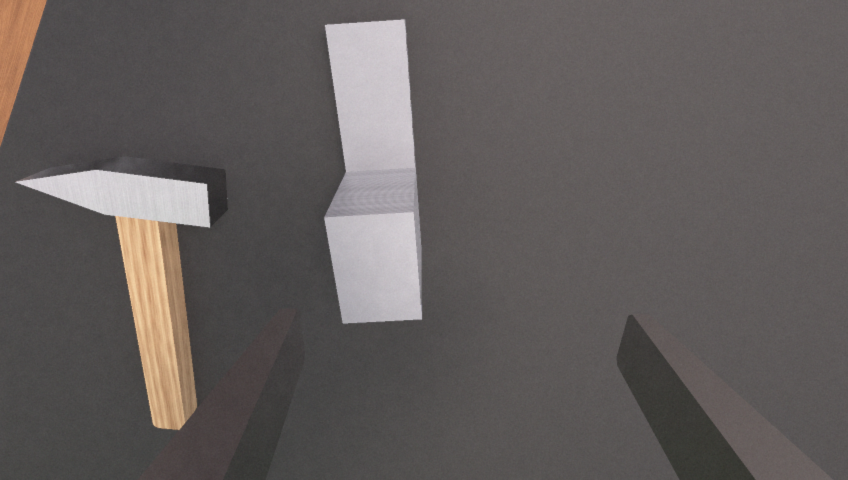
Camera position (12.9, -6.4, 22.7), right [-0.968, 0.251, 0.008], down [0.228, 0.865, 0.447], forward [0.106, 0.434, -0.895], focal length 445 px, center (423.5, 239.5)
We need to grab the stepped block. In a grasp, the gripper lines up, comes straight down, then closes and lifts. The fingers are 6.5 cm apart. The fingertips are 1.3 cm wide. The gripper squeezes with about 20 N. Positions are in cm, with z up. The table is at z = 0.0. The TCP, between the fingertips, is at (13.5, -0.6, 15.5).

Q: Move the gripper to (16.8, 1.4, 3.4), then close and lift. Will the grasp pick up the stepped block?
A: Yes

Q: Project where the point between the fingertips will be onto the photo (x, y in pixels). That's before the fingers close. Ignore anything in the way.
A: (381, 219)
